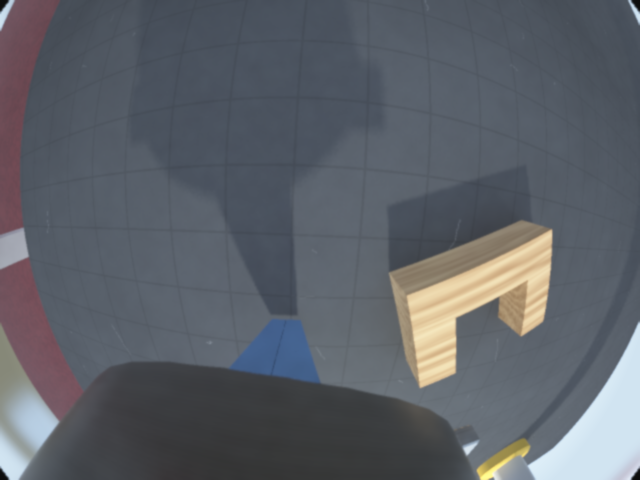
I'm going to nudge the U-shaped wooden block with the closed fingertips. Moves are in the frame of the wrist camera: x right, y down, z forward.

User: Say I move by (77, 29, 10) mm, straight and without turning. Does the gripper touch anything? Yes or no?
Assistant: Yes

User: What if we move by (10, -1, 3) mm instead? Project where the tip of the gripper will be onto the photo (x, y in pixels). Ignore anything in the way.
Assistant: (309, 325)
